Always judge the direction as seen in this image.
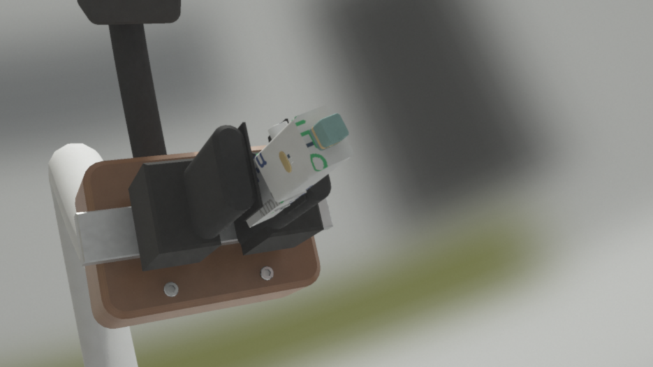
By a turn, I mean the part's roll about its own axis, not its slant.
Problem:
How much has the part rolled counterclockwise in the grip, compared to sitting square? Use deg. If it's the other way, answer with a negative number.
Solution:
+16
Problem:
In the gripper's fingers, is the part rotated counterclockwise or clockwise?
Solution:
counterclockwise
